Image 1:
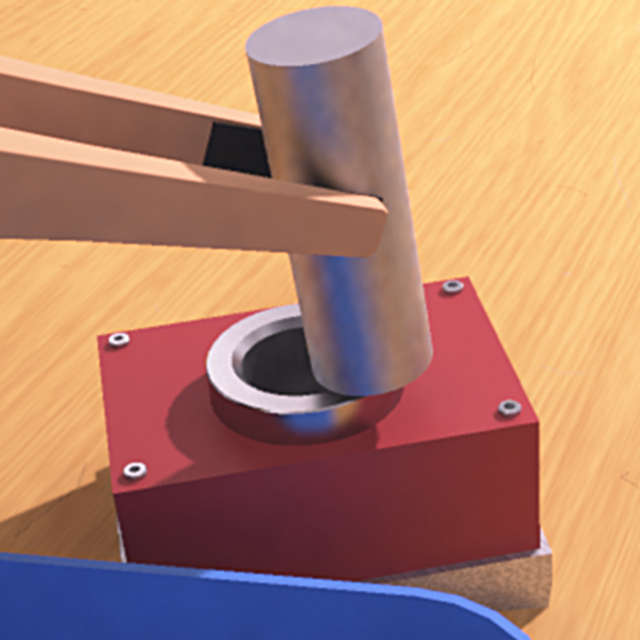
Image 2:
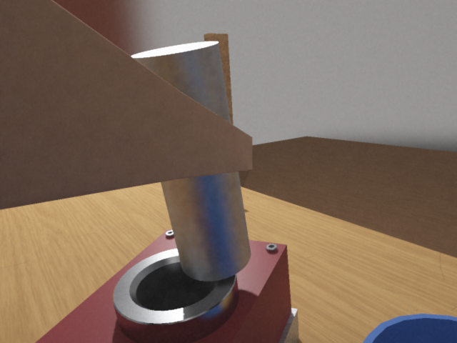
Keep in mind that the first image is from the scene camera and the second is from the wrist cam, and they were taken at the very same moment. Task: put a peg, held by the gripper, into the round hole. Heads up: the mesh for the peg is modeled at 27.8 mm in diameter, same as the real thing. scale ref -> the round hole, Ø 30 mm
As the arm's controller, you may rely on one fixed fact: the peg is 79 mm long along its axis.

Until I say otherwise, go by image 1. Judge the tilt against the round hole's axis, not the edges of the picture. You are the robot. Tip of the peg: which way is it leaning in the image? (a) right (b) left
a
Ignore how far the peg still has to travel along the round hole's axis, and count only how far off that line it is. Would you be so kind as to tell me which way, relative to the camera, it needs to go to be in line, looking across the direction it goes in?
Away from the camera
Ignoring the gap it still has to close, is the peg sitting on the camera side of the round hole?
Yes
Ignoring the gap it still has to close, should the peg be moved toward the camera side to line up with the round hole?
No
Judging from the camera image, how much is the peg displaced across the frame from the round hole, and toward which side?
15.6 mm toward the right
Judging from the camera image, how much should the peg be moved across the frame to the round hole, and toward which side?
15.6 mm toward the left
